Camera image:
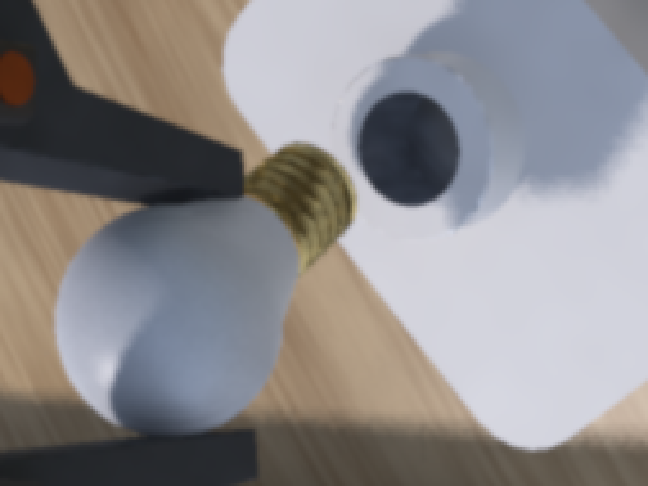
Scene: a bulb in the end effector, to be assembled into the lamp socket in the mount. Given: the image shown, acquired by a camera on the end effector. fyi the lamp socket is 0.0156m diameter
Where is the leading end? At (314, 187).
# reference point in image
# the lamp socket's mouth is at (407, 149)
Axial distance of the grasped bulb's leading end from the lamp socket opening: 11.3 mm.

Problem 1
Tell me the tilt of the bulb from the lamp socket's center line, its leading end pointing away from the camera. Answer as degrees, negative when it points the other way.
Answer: -7
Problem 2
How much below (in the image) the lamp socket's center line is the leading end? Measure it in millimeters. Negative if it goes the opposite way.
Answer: 2.1
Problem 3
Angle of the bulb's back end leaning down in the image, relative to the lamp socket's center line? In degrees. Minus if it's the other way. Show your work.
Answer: Leading end at (314, 187)
30 mm back along its center line: (168, 321)
If it were straight, that would be at (156, 230)
The difference has a component of 93.0 px down in the image
At about 9.34 px/mm, that's 93.0 / 9.34 = 10.0 mm
Its back end leans asin(10.0 / 30) = 19° that way, so its leading end points up in the image
Final answer: 19
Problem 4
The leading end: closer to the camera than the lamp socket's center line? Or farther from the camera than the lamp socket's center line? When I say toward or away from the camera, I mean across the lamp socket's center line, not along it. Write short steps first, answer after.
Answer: Leading end at (314, 187), lamp socket at (407, 149)
Gap along the axis ≈ 11.3 mm
Pushed straight in, it lands at (361, 176)
Its miss has a component of 51.4 px farther from the camera
Scale that way ≈ 6.33 px/mm
Offset = 51.4 / 6.33 = 8.1 mm
Final answer: farther
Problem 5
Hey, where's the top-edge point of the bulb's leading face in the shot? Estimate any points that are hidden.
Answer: (291, 142)
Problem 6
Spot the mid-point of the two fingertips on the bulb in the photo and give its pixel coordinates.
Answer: (209, 316)
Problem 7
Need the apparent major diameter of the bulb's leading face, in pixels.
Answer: 104 px
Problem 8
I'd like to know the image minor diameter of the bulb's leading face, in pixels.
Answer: 72 px
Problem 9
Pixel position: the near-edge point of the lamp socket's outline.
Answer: (458, 137)
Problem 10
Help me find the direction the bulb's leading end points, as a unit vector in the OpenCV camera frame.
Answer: [0.38, -0.58, 0.72]
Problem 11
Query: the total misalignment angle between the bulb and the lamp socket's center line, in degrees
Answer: 21°
